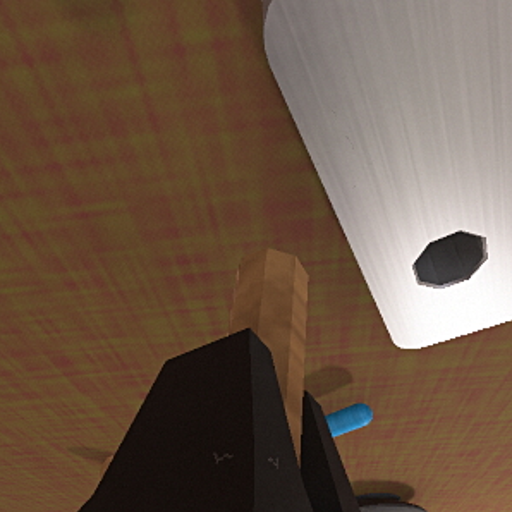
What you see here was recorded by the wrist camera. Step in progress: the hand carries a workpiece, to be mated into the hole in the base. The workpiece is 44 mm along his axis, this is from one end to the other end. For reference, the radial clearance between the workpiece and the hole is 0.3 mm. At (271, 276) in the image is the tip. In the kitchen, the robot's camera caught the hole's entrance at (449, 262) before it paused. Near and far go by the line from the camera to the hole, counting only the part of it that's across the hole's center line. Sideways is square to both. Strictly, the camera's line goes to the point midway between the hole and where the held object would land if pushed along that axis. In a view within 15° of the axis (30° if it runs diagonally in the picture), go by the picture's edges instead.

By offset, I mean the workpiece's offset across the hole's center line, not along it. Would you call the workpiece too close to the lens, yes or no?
Yes

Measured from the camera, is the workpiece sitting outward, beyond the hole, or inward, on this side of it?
Inward

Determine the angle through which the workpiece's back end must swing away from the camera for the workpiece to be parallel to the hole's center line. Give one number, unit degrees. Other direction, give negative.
-1
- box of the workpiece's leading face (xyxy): [236, 249, 306, 299]
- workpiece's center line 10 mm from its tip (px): (267, 315)
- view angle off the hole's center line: 46 degrees
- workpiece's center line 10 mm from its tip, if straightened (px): (273, 313)
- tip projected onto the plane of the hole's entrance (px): (270, 250)
